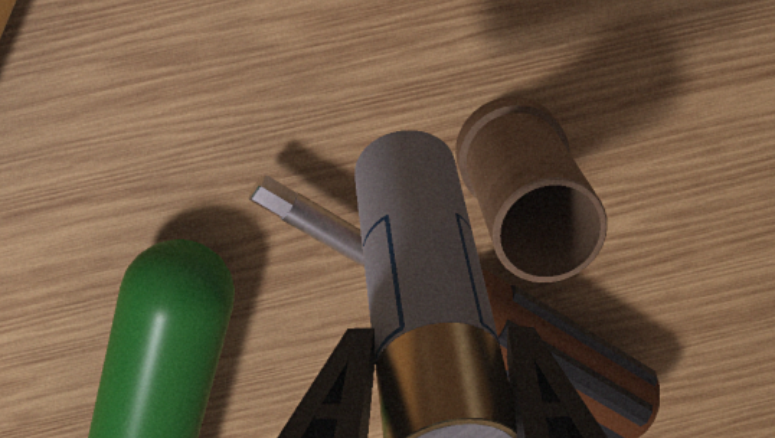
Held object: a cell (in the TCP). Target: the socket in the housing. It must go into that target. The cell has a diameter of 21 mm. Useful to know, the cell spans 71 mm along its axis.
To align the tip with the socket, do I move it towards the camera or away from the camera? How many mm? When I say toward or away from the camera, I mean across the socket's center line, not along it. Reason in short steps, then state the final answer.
Tip at (405, 169), socket at (550, 232)
Gap along the axis ≈ 3.9 mm
Pushed straight in, it lands at (403, 162)
Its miss has a component of 114.1 px towards the camera
Scale that way ≈ 4.17 px/mm
Offset = 114.1 / 4.17 = 27.4 mm
Final answer: 27.4 mm away
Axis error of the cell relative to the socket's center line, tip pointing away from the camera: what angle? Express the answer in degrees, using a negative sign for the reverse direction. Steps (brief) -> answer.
If it were straight, the cell would be seen about 22° from end-on
It's seen about 39° from end-on
Its tail end leans 39 - 22 = 17° away from the camera, so its tip points towards the camera
Final answer: -17
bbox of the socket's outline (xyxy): [500, 185, 600, 276]
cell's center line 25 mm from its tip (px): (419, 253)
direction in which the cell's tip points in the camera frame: [-0.14, -0.65, 0.75]
